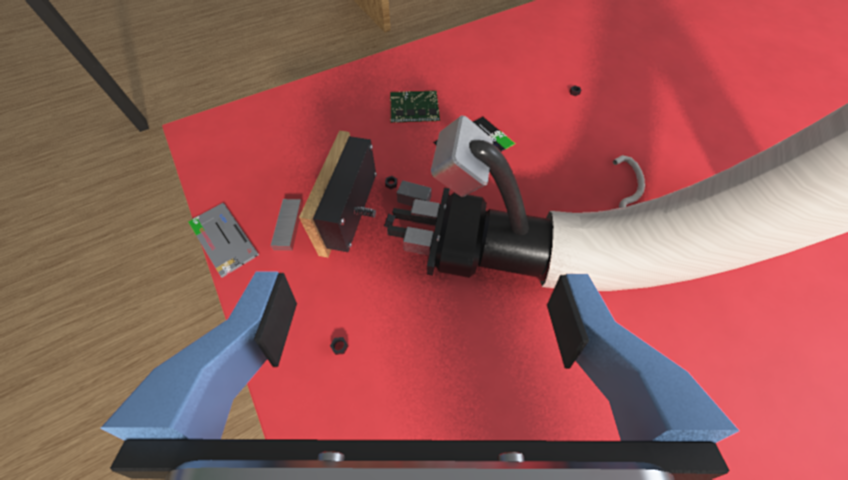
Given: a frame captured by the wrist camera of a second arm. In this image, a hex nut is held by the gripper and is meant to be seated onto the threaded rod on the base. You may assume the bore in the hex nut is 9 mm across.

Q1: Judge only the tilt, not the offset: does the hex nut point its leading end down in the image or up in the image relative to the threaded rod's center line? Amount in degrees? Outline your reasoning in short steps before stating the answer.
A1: Leading end at (386, 219)
10 mm back along its center line: (396, 223)
If it were straight, that would be at (396, 221)
The difference has a component of 1.9 px down in the image
At about 1.07 px/mm, that's 1.9 / 1.07 = 1.8 mm
Its tail end leans asin(1.8 / 10) = 10° that way, so its leading end points up in the image
So: up, 10°

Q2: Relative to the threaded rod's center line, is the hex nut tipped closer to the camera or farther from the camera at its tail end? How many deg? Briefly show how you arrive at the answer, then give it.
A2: If it were straight, the hex nut would be seen about 78° from end-on
It's seen about 93° from end-on
Its tail end leans 93 - 78 = 15° farther from the camera, so its leading end points closer to the camera
So: farther, 15°

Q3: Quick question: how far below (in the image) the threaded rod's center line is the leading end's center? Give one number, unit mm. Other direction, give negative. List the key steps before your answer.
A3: Leading end at (386, 219), threaded rod at (374, 213)
Gap along the axis ≈ 9.9 mm
Pushed straight on, it lands at (375, 218)
Its miss has a component of 4.2 px down in the image
Scale that way ≈ 1.08 px/mm
Offset = 4.2 / 1.08 = 3.9 mm
So: 3.9

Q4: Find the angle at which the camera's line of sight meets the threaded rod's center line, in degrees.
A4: 76°

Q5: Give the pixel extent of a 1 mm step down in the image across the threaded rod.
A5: 1.1

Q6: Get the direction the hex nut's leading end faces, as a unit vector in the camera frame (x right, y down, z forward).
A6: [-0.93, -0.33, -0.18]

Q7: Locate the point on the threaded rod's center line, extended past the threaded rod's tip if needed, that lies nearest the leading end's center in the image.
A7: (385, 215)
